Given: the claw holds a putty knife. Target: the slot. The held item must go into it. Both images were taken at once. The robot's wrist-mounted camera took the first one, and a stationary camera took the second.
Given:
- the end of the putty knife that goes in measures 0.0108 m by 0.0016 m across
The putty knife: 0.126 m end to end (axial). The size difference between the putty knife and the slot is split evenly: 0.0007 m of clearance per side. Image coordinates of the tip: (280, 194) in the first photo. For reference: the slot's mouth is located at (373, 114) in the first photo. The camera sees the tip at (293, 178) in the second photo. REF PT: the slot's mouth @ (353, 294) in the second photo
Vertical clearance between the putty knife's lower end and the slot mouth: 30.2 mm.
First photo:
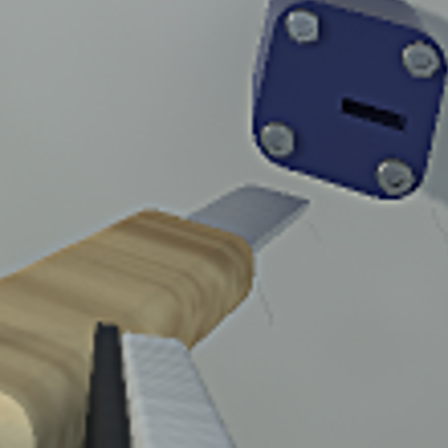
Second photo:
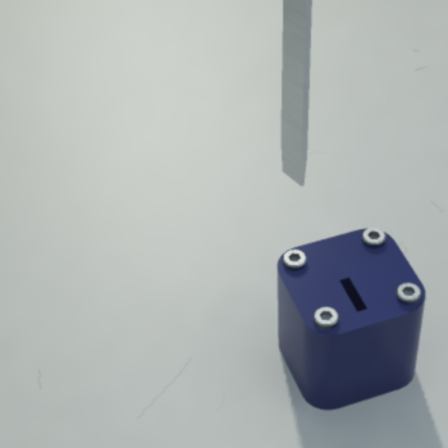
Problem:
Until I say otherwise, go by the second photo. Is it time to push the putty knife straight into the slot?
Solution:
Not yet. Tilt the putty knife's rear end 17° towards the camera, pivoting on its tip. Twist it 7° clockwise, as seen from its rear end. Move the putty knife 16.4 mm right and 11.1 mm towards the camera. Then push it straight in.
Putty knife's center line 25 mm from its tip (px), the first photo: (245, 217)
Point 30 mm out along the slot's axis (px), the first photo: (392, 167)
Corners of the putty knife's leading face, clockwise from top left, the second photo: (282, 171), (285, 171), (304, 185), (301, 186)
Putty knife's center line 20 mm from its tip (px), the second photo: (294, 102)
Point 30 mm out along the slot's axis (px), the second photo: (358, 211)
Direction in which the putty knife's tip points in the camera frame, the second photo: [-0.02, 0.84, 0.54]
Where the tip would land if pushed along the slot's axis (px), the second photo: (293, 262)
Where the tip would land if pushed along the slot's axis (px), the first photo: (276, 139)
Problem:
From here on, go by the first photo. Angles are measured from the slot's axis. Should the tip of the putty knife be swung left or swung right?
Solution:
It should be swung left.
